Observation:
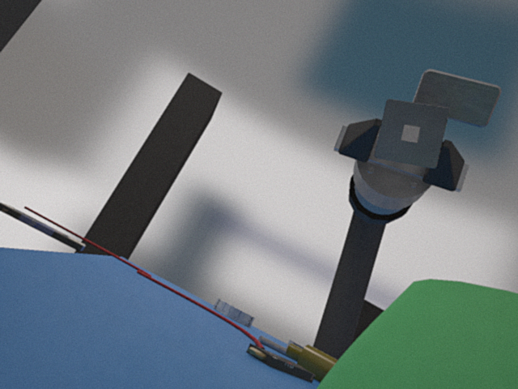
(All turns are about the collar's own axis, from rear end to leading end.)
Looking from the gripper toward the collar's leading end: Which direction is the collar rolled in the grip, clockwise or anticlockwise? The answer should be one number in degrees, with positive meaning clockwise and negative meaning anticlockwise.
8.0

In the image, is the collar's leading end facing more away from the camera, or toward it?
Toward
